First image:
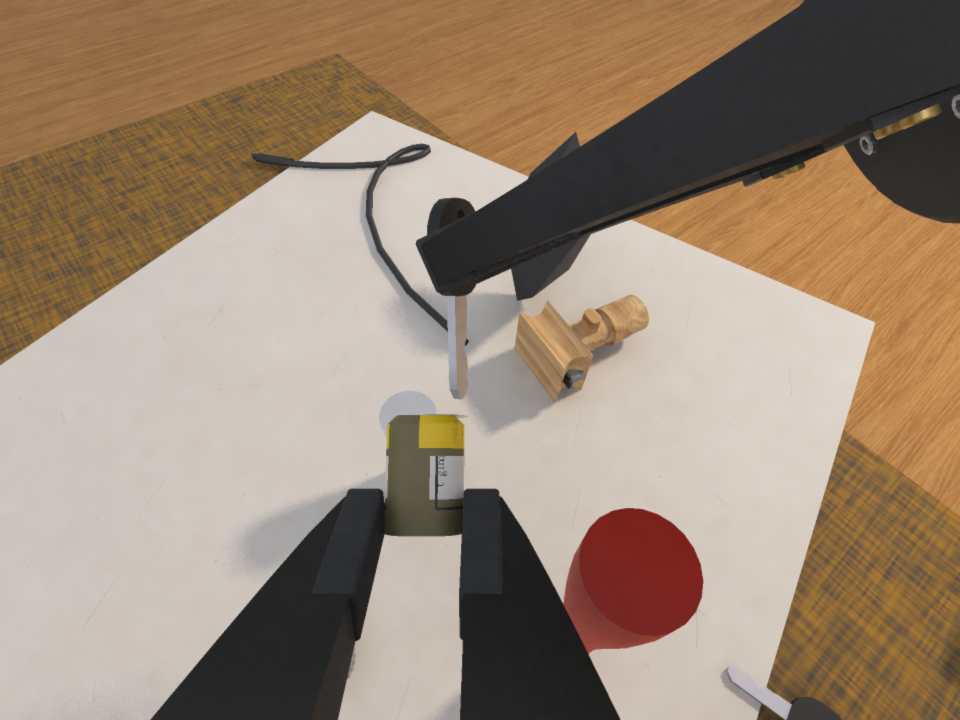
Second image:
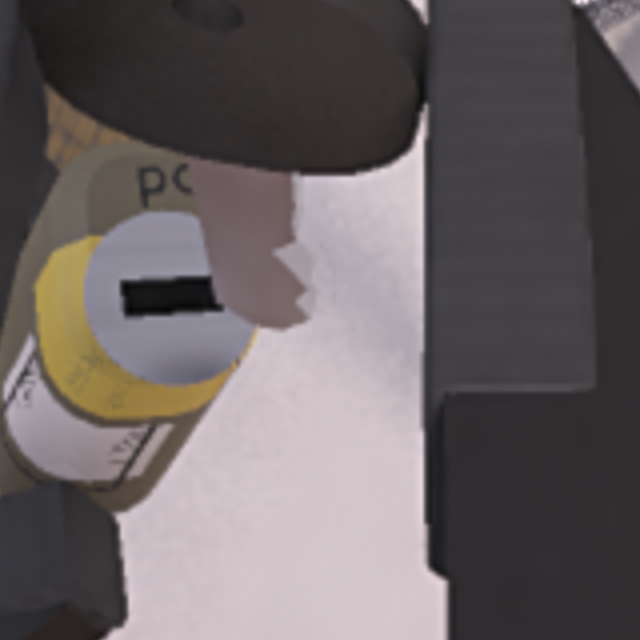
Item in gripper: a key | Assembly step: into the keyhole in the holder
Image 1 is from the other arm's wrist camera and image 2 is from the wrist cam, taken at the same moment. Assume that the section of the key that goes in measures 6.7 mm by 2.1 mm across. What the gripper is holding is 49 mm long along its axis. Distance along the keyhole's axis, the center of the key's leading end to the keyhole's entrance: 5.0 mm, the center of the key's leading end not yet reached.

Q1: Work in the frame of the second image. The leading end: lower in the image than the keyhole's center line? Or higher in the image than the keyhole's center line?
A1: Lower
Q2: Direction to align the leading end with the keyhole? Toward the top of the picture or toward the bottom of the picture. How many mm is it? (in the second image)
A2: Up, 2.5 mm
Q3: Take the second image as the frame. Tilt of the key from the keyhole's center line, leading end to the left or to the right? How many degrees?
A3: Right, 21 degrees
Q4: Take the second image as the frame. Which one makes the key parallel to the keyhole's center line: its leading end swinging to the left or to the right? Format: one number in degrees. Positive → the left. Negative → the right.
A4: 21
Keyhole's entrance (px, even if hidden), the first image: [442, 416]
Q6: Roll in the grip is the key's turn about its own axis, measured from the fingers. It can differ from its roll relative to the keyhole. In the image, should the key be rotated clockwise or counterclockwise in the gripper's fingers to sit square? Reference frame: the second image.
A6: counterclockwise
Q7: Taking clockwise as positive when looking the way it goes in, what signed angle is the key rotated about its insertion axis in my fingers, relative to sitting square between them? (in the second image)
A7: 12°
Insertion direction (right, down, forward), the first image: [0.00, 0.98, -0.18]
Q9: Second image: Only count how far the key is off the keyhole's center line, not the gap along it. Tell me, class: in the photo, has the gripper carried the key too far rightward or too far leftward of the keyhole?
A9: It has carried it too far rightward.
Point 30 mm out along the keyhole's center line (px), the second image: [303, 79]
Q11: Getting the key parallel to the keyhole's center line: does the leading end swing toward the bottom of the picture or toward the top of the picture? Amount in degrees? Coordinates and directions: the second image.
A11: Down, 4 degrees
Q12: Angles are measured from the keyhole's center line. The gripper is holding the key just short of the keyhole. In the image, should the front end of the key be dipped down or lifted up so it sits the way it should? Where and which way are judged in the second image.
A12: down
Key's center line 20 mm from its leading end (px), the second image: [249, 184]
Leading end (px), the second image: [271, 313]
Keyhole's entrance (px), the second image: [172, 296]
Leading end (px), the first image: [459, 398]
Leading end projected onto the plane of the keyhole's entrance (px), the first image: [459, 418]
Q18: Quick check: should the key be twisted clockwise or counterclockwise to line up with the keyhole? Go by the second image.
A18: counterclockwise
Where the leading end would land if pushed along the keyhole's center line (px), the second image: [250, 345]
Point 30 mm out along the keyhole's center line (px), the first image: [443, 296]
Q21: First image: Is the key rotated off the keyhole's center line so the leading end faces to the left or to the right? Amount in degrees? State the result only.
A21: Right, 2 degrees
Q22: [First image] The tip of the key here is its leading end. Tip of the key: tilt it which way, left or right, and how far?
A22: 2° to the left
